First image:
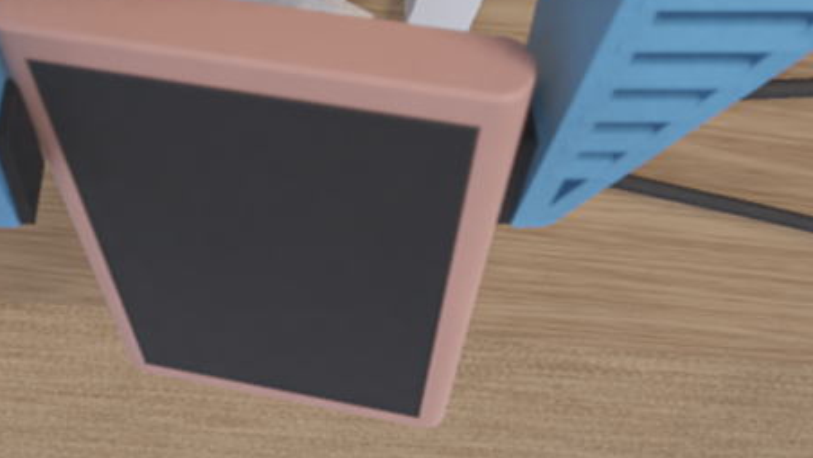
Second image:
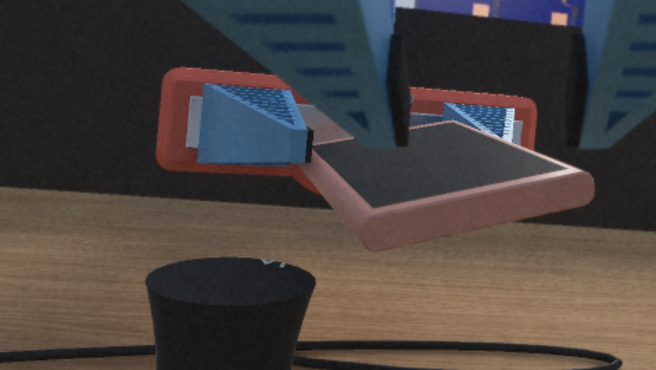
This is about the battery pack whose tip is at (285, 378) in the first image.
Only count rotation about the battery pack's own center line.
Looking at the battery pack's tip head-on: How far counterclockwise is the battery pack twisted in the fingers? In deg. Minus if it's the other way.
12.9
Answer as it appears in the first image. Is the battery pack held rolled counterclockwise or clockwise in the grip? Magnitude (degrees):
12.9° clockwise
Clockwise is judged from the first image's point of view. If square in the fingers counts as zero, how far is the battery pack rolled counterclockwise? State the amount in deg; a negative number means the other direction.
-12.9
